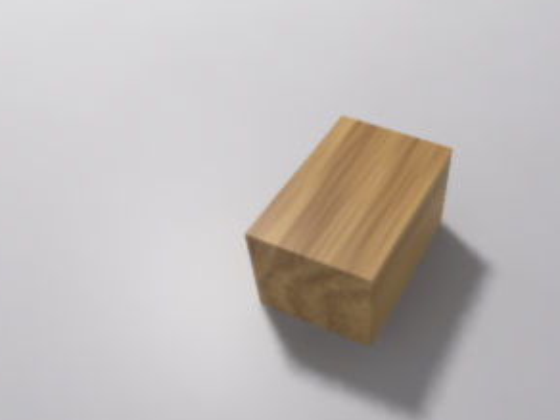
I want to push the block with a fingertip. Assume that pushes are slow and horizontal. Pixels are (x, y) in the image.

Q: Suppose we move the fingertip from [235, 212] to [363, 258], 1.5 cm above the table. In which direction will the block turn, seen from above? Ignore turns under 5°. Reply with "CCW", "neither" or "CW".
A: CCW
